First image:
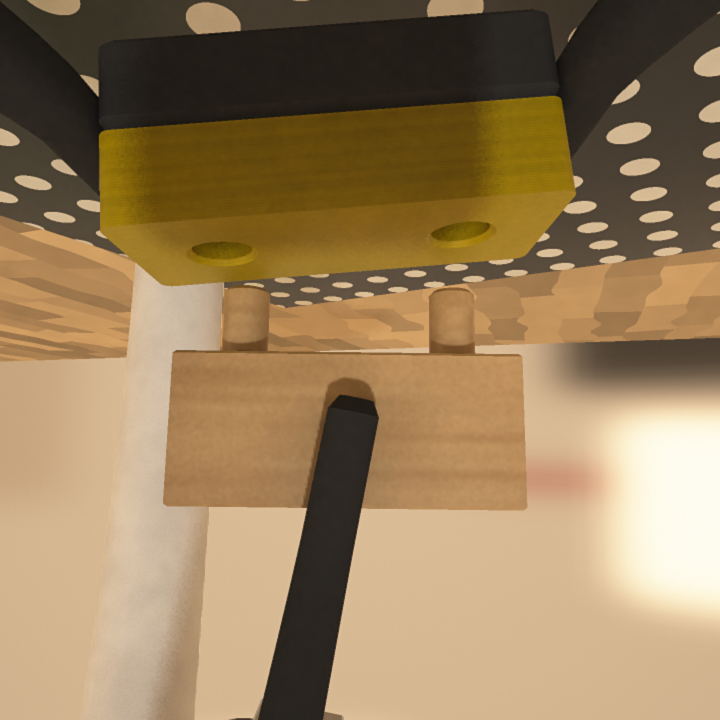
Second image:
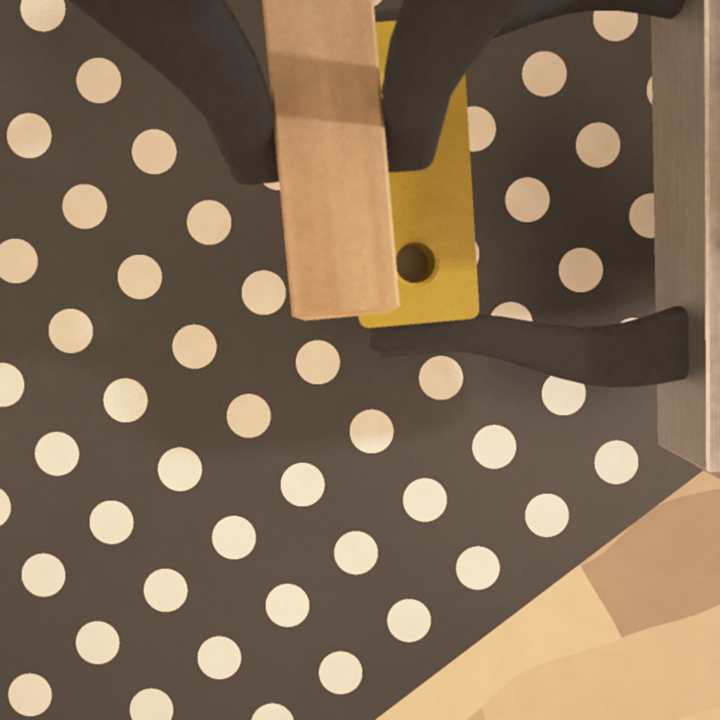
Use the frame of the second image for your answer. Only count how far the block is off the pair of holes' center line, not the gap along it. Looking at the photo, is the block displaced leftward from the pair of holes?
Yes
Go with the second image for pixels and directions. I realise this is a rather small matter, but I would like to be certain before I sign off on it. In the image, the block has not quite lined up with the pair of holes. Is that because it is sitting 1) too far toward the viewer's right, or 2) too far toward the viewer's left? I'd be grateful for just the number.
2
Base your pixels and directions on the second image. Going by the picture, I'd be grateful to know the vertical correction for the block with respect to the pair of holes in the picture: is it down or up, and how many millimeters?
Up, 1.7 mm
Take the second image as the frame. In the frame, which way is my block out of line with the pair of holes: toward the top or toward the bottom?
bottom
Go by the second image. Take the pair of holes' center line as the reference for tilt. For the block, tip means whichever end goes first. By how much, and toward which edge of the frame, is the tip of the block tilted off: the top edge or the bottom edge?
5° toward the bottom edge
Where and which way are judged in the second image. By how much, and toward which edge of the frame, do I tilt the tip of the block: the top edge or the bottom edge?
5° toward the top edge
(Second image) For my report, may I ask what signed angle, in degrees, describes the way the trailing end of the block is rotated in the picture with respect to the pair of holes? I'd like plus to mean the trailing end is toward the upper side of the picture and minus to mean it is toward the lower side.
+5°
